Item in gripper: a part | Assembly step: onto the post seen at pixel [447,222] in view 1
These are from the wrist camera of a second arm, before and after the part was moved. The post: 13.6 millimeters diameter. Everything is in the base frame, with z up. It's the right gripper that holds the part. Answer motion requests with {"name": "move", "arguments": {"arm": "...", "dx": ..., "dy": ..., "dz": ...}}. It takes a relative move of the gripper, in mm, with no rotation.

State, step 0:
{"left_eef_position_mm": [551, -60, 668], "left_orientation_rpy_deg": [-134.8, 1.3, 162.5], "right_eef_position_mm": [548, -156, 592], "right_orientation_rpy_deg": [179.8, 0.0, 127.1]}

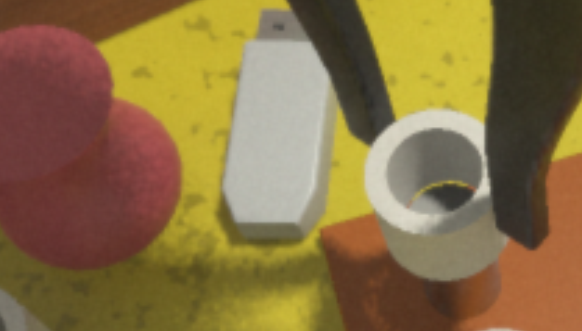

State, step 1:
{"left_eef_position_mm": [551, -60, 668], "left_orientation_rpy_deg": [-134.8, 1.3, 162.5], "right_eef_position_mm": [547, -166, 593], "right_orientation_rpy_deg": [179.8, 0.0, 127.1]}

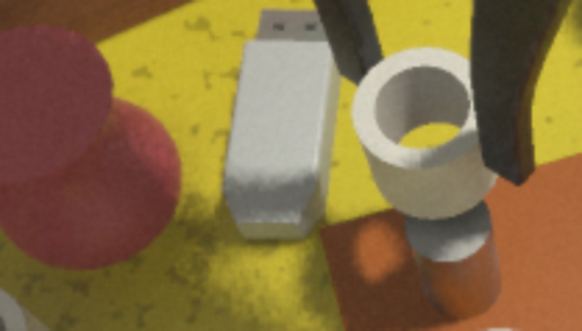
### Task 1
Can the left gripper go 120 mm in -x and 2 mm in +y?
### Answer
{"name": "move", "arguments": {"arm": "left", "dx": -120, "dy": 2, "dz": 0}}

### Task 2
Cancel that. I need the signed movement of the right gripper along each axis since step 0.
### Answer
[-1, -10, 1]
